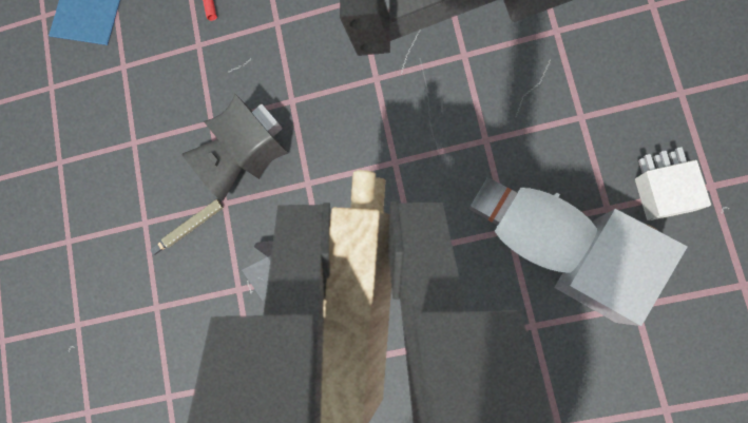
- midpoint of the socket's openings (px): [367, 36]
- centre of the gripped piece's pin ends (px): [370, 175]
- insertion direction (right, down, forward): [-0.02, -1.00, 0.07]
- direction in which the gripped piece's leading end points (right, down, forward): [0.08, -1.00, 0.01]
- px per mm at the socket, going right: 3.1
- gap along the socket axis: 45.1 mm
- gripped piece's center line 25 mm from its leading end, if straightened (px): [372, 252]
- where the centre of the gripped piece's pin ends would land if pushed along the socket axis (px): [367, 39]
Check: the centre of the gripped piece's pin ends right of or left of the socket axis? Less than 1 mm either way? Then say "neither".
neither
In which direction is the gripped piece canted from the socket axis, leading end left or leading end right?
right
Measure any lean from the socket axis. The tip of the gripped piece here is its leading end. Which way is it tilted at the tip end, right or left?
right
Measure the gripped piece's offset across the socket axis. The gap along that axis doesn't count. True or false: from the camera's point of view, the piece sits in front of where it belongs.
False
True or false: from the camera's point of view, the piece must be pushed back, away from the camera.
False
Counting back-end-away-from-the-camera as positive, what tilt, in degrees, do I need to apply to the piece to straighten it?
-3 degrees
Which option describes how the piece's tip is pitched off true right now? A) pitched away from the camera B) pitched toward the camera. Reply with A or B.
B
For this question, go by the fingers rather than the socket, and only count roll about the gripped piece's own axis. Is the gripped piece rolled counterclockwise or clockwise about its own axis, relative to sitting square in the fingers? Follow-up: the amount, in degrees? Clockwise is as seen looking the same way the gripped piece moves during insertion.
14° counterclockwise
